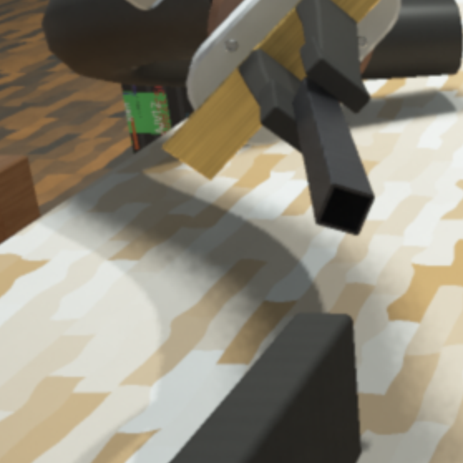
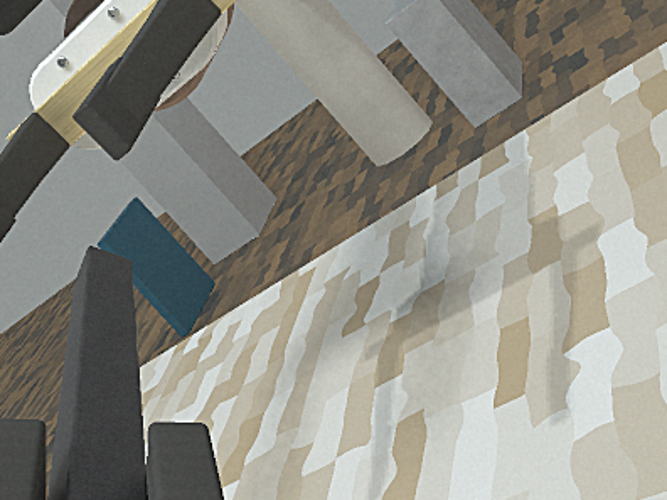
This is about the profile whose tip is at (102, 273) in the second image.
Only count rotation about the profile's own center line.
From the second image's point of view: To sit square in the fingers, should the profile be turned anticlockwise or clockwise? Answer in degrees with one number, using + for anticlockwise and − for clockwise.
19
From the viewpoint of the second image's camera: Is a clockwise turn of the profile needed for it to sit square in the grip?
no
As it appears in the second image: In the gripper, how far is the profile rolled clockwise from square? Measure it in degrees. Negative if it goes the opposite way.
19
